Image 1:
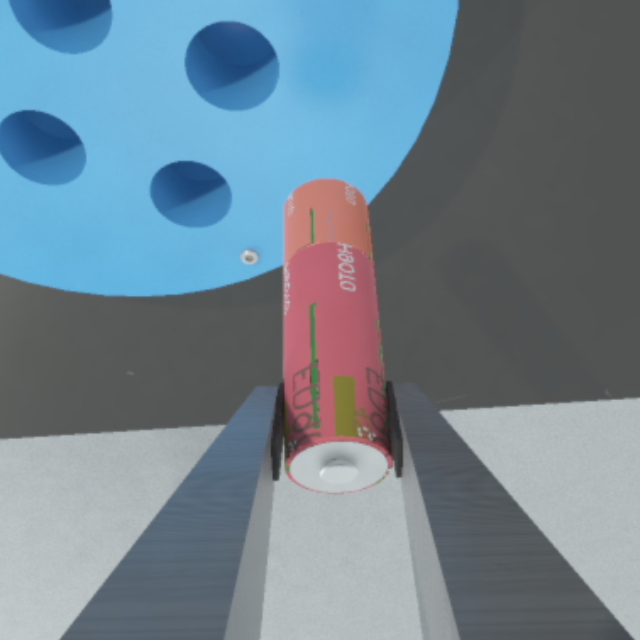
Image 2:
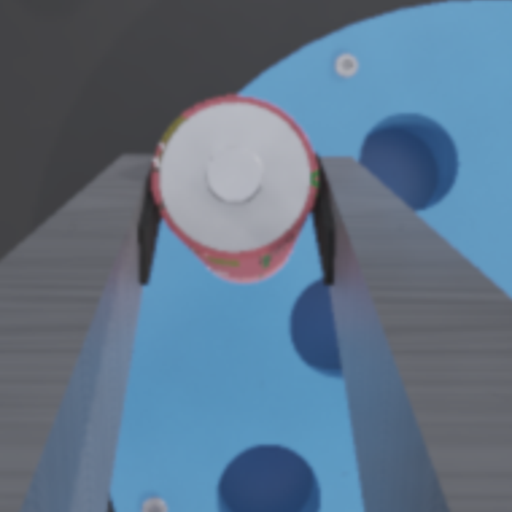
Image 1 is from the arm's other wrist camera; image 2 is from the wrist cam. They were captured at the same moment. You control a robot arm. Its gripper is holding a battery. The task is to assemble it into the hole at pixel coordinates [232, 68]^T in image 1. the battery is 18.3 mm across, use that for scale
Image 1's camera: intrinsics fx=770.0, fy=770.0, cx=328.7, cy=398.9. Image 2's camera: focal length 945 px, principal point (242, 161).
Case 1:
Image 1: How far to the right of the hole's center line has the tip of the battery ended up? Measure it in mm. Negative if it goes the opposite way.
21.9

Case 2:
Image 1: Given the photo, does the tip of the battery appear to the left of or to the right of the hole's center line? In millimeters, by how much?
21.9 mm right

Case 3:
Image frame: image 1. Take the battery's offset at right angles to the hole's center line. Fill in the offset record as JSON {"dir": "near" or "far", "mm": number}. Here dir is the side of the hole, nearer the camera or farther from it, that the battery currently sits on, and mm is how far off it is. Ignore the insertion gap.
{"dir": "far", "mm": 15.3}

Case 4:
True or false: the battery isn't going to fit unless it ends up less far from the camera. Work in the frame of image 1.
True

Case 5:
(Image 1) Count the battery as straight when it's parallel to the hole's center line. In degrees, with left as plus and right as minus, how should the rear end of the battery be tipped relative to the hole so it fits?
+2°

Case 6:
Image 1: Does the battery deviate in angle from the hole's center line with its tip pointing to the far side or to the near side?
Near side
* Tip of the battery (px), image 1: (325, 211)
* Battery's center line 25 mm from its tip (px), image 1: (329, 295)
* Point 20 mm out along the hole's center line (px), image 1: (226, 118)
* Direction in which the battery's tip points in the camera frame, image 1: [-0.04, -0.81, 0.59]
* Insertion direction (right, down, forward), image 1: [-0.01, -0.79, 0.62]
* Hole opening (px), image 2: (340, 326)
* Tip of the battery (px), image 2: (243, 231)
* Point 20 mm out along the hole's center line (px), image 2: (352, 330)
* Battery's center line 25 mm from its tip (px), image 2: (241, 215)
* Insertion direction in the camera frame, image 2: [-0.01, 0.13, 0.99]
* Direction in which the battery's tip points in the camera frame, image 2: [0.02, 0.17, 0.99]
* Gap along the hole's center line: 28.6 mm
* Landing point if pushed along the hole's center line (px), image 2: (243, 239)
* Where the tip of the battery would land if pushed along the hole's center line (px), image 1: (324, 136)

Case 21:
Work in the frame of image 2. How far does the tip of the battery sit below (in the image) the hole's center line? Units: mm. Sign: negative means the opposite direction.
-17.7
